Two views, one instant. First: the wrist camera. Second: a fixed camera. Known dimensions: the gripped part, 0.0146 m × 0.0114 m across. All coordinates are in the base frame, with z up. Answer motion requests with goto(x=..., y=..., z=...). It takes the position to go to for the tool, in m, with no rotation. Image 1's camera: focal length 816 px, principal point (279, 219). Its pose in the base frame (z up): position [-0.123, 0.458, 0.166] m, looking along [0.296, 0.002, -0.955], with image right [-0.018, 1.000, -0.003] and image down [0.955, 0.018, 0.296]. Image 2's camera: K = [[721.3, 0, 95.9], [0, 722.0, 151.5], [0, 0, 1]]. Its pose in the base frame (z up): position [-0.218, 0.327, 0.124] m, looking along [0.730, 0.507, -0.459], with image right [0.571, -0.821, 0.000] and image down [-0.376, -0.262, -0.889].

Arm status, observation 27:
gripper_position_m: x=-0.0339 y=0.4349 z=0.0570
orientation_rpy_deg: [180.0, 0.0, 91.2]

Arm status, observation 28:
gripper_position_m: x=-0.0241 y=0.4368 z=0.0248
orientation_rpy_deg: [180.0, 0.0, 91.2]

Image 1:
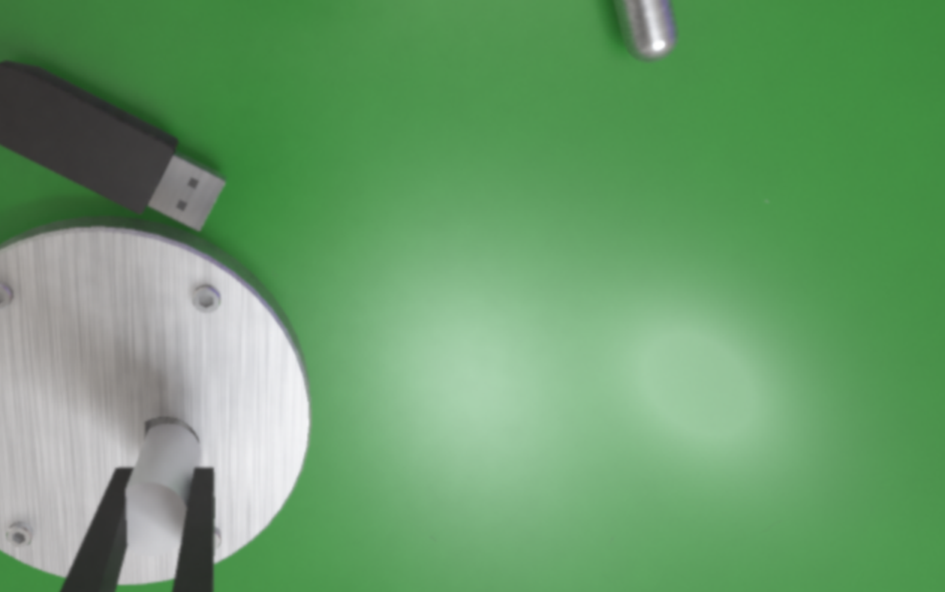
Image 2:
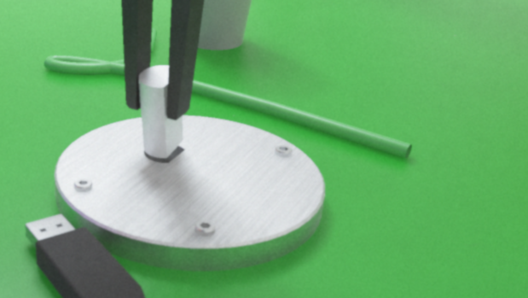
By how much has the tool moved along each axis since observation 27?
x=0.0098 y=0.0019 z=-0.0322
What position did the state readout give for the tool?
x=-0.0241 y=0.4368 z=0.0248
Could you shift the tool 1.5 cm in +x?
goto(x=-0.0091, y=0.4368, z=0.0248)
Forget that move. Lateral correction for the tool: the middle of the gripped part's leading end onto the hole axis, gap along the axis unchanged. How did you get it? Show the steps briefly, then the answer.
Now at x=-0.0241 y=0.4368 z=0.0248
Move by x=-0.0006 y=-0.0009 z=0.0000
x: -0.0241 - 0.0006 = -0.0247
y: 0.4368 - 0.0009 = 0.4359
z: 0.0248 + 0.0000 = 0.0248
Final answer: goto(x=-0.0247, y=0.4359, z=0.0248)
